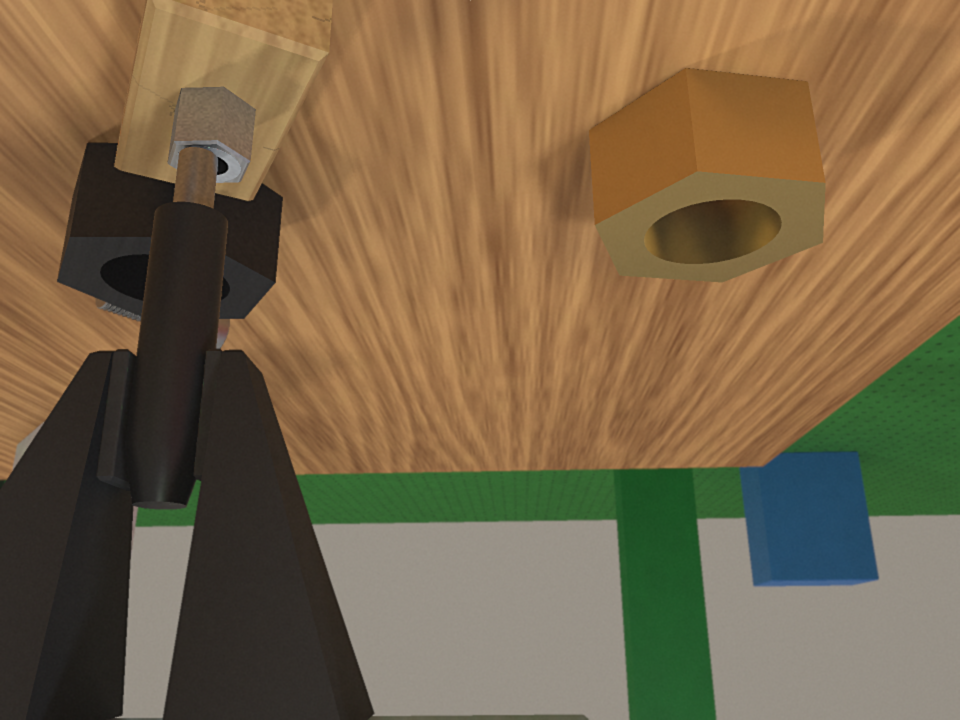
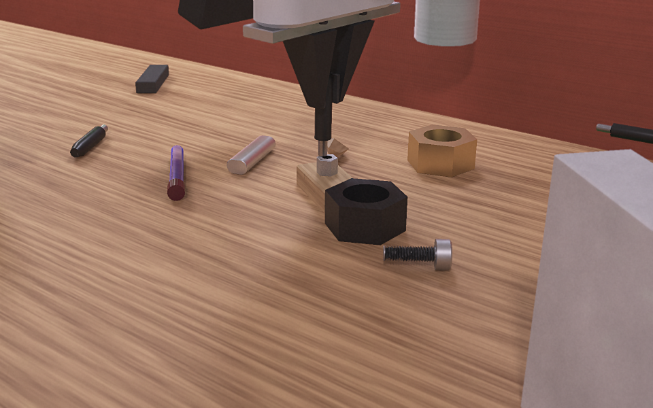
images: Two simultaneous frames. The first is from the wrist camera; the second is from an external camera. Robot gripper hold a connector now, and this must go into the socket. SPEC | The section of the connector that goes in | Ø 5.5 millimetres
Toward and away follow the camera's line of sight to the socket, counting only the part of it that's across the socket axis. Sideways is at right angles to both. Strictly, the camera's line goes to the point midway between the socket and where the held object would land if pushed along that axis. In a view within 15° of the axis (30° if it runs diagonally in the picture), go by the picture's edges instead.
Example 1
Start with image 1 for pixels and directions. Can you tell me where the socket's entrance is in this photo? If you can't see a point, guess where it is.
[208, 164]
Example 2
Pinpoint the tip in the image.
[199, 152]
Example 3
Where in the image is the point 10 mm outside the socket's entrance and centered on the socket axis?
[201, 223]
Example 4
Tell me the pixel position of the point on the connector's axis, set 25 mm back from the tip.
[181, 310]
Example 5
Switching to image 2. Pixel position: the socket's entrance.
[327, 157]
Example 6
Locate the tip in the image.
[322, 155]
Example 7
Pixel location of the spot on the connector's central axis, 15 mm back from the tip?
[323, 131]
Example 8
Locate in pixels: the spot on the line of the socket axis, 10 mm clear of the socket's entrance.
[327, 141]
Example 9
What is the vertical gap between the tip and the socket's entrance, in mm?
0
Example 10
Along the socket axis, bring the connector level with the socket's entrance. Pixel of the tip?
[322, 156]
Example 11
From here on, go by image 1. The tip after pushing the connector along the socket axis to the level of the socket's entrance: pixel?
[199, 151]
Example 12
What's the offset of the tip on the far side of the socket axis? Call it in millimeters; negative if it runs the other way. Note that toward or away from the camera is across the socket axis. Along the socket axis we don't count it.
-3
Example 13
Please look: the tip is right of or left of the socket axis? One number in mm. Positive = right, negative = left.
-2
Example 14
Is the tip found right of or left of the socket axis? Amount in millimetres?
2 mm left
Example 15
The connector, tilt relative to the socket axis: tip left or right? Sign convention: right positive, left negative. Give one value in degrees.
-1
